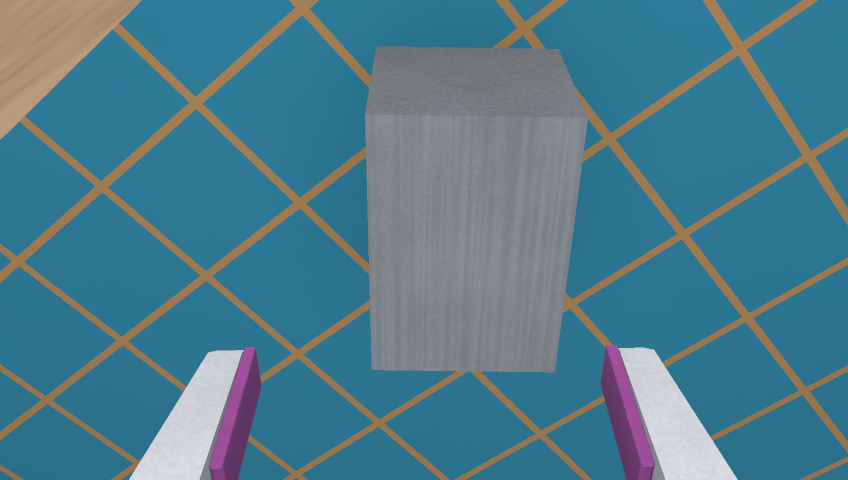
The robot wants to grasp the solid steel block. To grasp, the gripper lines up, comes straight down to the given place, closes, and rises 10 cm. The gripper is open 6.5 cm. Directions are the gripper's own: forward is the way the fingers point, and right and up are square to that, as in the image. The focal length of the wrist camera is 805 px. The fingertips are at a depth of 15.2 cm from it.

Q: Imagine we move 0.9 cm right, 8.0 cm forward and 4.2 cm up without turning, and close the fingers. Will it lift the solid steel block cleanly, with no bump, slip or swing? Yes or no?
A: No
